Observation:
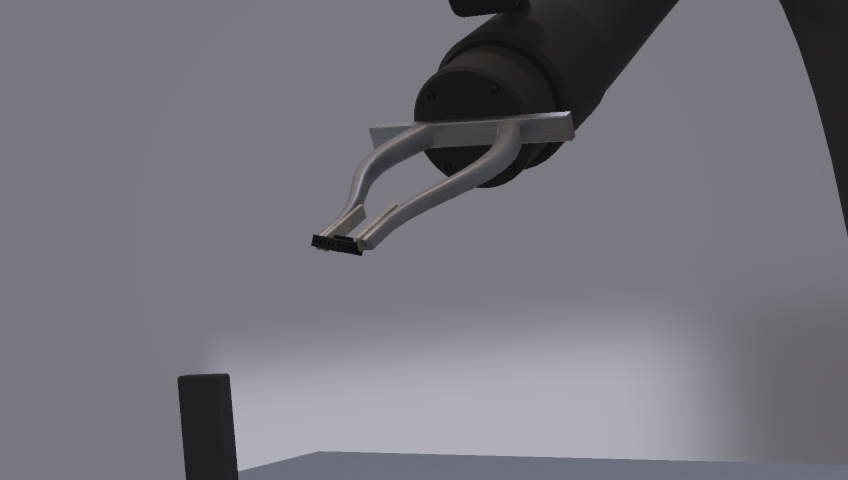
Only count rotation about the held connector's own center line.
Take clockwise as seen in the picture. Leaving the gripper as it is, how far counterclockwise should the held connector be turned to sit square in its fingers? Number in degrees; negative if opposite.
10
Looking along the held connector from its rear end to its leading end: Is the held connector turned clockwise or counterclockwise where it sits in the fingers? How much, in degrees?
counterclockwise, 10 deg
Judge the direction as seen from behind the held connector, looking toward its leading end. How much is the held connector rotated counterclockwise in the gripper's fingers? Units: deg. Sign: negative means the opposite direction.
10
